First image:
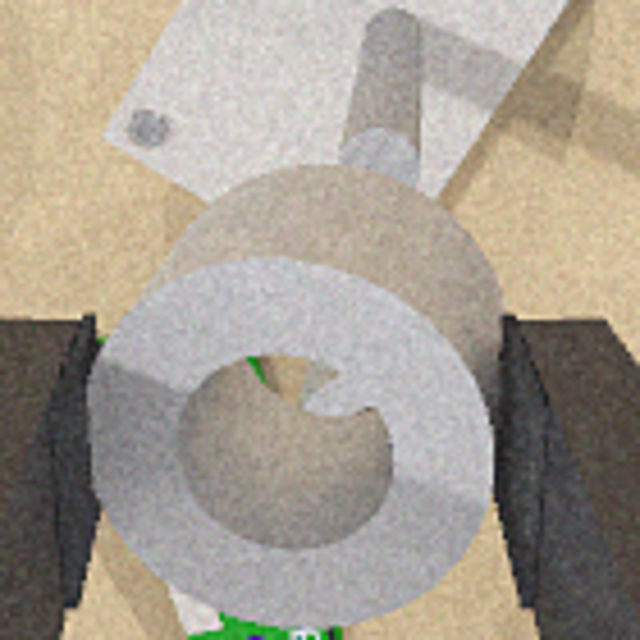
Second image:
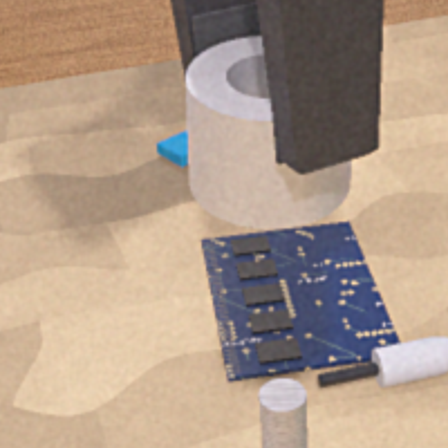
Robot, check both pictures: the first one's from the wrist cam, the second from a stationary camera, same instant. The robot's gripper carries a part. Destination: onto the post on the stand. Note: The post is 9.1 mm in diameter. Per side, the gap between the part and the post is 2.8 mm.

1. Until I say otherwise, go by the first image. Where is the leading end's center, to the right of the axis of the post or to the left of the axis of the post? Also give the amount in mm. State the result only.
Left, 2.3 mm

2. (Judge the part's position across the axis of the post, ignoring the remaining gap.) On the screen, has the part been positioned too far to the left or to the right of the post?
It has been positioned too far to the left.

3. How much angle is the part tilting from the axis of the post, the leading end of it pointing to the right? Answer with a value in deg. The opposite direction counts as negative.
5

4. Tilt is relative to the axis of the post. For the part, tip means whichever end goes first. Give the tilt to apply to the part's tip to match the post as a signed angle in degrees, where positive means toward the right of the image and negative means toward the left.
-5°

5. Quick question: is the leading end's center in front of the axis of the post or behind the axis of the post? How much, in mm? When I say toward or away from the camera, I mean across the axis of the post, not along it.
In front, 1.4 mm

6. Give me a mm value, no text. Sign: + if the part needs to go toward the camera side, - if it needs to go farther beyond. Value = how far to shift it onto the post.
-1.4
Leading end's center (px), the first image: (331, 332)
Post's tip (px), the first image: (378, 168)
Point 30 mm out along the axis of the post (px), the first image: (367, 266)
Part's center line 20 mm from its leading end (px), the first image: (285, 450)
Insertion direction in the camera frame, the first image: [0.05, -0.28, 0.96]
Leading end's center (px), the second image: (270, 180)
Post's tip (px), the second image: (282, 394)
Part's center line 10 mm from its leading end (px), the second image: (270, 131)
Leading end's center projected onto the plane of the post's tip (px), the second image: (279, 404)
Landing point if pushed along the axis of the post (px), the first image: (359, 153)
